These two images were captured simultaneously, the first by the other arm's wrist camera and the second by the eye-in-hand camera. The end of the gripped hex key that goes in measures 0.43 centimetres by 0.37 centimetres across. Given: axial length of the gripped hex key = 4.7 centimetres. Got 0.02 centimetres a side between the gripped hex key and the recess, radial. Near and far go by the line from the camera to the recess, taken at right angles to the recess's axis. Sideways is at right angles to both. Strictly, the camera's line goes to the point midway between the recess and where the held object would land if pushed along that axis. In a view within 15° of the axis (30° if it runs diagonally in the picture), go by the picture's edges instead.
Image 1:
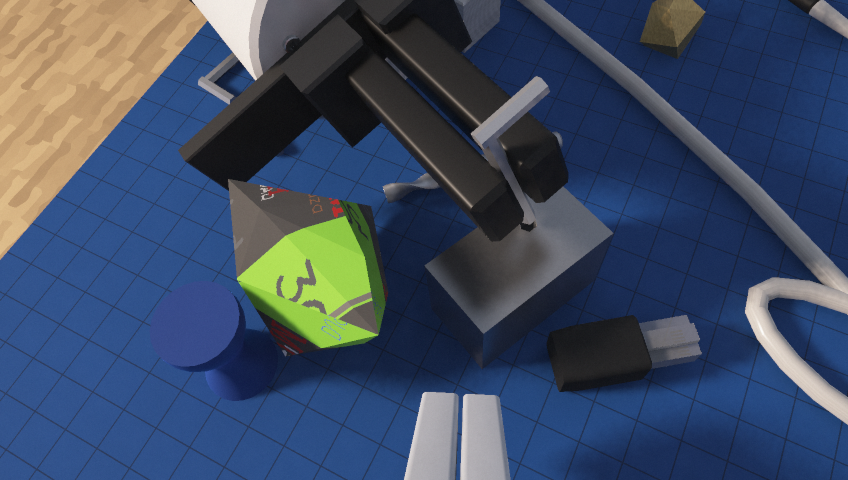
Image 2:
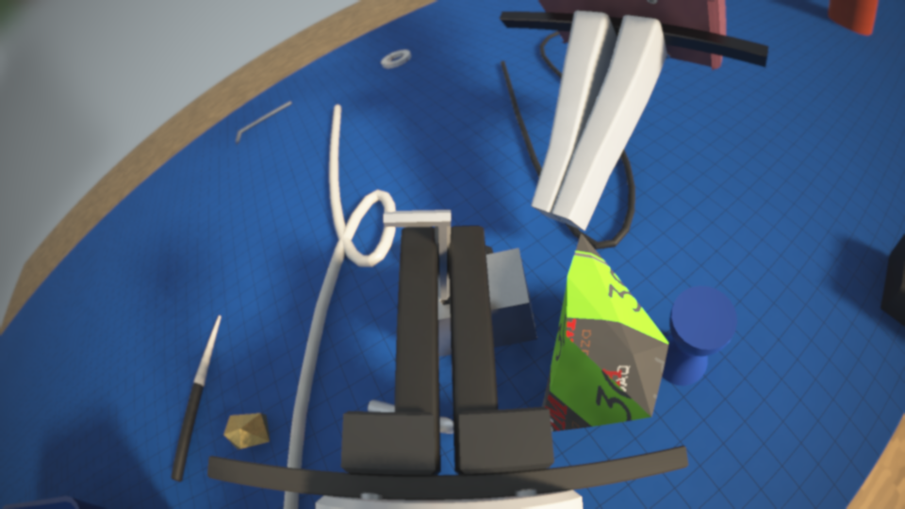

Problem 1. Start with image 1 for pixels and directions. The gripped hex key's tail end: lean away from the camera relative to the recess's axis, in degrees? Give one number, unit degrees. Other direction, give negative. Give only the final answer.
-9
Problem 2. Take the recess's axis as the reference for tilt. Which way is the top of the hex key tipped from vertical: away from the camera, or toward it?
toward
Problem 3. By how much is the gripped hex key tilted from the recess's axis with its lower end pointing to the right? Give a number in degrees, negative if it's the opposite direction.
15
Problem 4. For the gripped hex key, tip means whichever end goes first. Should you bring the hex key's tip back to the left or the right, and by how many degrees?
The left, 15°
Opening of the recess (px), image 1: (527, 223)
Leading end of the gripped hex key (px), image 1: (528, 217)
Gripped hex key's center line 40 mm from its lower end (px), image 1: (490, 145)
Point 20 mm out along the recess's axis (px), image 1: (534, 183)
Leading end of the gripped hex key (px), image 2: (443, 295)
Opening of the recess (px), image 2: (446, 299)
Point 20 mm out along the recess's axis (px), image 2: (428, 268)
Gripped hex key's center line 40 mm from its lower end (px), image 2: (442, 228)
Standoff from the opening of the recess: 0.31 cm
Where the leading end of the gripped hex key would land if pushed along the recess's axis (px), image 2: (446, 299)
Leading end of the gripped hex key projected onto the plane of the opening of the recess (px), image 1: (527, 223)
